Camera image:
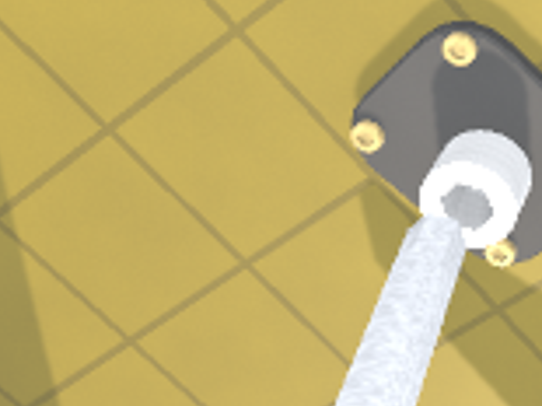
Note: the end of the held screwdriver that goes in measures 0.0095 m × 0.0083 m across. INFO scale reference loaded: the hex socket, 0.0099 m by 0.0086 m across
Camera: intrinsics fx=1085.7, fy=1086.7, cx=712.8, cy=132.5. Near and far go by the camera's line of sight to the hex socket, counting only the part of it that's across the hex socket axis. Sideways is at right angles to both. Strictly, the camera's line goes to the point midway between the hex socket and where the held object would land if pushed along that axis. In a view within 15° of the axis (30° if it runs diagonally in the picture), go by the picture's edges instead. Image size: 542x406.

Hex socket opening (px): [467, 207]
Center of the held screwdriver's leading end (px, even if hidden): [438, 234]
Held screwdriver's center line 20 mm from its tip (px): [409, 313]
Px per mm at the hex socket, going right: 5.9
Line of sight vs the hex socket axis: 35°
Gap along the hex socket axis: 12 mm
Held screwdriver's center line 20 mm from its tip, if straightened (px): [397, 309]
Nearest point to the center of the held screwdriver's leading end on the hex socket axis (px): [446, 246]
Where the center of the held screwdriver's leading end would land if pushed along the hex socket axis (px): [460, 195]
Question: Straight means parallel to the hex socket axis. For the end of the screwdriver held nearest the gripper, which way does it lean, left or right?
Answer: right
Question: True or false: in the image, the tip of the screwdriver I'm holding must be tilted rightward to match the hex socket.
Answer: True
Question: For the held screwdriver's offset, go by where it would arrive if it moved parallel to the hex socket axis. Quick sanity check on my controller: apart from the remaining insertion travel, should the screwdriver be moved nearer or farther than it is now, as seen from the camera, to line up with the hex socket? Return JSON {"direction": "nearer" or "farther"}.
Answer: {"direction": "farther"}
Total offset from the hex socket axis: 2 mm
